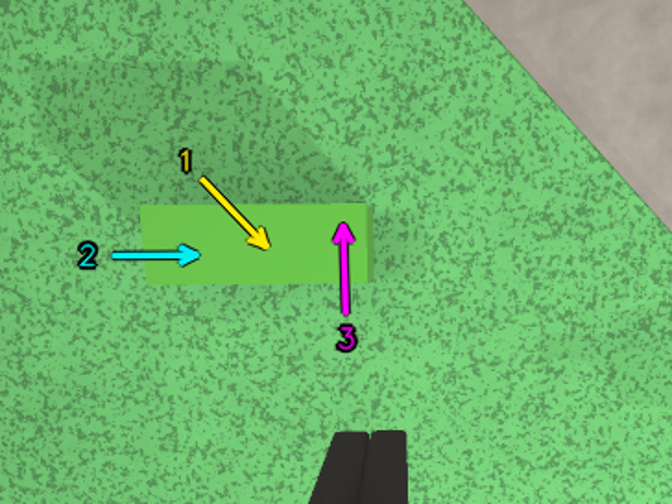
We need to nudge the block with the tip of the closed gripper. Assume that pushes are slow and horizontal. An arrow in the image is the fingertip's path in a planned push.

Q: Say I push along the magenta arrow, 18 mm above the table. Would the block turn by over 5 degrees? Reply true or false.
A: true

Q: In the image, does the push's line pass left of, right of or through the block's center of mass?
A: Right of it

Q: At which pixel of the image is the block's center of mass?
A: (270, 245)

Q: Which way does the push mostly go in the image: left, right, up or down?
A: up
